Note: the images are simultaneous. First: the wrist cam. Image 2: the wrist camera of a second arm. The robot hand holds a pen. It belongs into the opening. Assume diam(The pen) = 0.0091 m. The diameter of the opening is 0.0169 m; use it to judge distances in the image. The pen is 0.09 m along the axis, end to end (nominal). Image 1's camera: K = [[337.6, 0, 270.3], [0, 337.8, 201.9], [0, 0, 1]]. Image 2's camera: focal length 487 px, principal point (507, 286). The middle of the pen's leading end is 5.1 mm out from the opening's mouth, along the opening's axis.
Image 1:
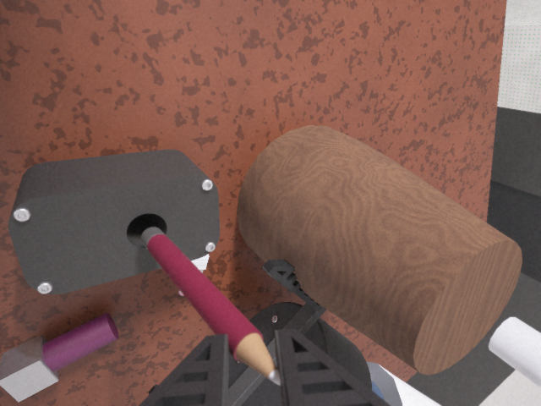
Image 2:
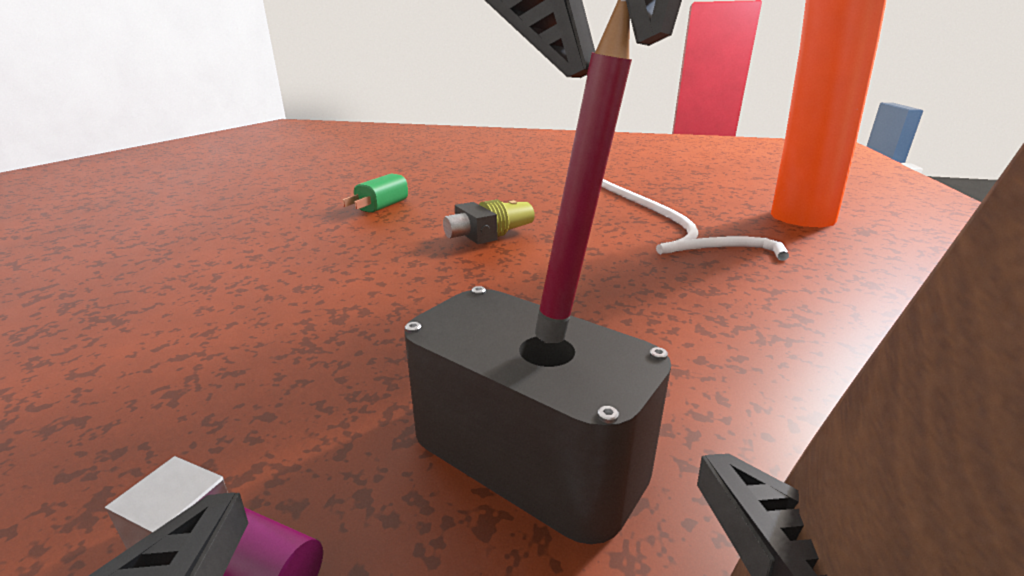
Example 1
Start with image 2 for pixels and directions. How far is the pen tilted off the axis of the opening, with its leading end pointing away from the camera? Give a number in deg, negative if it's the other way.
1
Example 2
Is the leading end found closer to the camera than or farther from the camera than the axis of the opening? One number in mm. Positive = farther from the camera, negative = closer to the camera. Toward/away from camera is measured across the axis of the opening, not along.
-0.3
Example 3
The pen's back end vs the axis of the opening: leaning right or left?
Right
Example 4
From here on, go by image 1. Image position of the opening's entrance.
(147, 230)
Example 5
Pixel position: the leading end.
(151, 236)
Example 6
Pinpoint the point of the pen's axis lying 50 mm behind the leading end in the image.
(203, 295)
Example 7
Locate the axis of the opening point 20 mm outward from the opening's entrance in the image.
(157, 254)
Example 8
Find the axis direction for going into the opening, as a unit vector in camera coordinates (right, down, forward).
[-0.48, -0.39, 0.79]
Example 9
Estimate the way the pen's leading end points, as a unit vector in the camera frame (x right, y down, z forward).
[-0.60, -0.30, 0.74]
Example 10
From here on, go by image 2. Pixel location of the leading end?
(549, 336)
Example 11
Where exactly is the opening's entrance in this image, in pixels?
(547, 350)
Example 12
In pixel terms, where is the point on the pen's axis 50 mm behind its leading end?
(586, 170)
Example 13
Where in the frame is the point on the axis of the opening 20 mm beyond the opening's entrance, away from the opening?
(549, 291)
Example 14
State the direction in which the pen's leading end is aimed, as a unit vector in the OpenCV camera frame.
[-0.14, 0.87, 0.47]
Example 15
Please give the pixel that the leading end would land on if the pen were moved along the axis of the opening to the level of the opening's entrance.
(548, 351)
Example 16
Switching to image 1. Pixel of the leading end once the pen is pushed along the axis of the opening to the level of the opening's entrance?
(148, 230)
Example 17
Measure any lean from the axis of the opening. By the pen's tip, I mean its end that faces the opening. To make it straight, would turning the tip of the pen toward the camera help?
Yes
